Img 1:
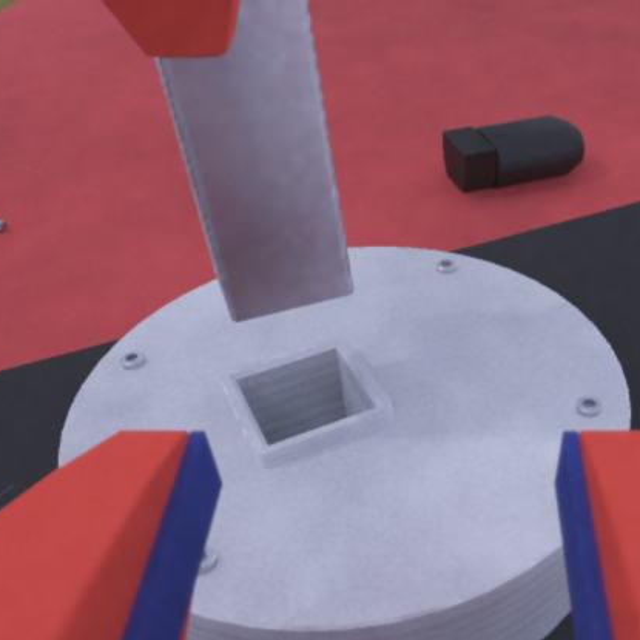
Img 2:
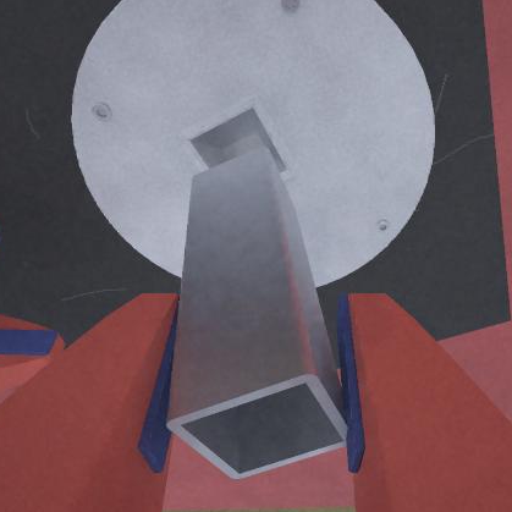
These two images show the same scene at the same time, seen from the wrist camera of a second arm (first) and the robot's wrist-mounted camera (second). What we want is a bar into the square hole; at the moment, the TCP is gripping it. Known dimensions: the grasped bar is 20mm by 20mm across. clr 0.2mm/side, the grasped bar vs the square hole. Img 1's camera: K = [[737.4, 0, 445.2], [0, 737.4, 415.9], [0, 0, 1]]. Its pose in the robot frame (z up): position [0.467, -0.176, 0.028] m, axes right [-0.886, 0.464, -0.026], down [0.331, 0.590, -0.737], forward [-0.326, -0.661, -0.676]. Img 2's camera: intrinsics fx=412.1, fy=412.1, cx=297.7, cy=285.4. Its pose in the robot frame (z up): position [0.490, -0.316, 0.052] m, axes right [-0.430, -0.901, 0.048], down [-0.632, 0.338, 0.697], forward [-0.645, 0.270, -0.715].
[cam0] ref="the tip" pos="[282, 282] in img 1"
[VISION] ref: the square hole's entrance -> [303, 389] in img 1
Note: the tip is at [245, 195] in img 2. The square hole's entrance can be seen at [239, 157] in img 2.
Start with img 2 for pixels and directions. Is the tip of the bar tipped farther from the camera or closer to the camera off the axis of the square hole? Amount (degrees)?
3 degrees farther
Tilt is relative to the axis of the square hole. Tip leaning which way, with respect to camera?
Away from the camera.
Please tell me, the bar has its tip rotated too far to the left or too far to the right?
Too far to the left.
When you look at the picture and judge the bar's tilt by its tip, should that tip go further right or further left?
The tip should go further right.
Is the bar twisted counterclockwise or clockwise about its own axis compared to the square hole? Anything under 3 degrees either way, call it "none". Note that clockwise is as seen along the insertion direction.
clockwise
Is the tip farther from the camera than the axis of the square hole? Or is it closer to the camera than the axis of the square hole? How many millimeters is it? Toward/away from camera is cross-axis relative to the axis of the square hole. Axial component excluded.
0.9 mm closer
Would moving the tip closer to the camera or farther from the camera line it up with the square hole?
farther
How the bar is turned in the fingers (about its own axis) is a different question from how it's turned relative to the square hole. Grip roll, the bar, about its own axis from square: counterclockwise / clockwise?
counterclockwise
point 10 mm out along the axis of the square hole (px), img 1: [294, 346]
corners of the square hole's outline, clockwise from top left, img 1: [234, 376], [335, 343], [376, 403], [267, 442]
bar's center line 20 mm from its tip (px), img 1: [256, 164]
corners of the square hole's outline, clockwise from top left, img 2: [188, 142], [253, 108], [287, 171], [228, 198]
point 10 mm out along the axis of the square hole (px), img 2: [237, 174]
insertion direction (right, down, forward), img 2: [-0.05, -0.70, 0.72]
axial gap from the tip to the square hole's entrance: 21.3 mm
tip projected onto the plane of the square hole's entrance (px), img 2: [249, 155]
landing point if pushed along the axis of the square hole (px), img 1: [302, 380]
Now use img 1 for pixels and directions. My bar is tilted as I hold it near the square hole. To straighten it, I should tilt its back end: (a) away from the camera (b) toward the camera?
b
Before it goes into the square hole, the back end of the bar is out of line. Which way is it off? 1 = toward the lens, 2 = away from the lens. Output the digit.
2
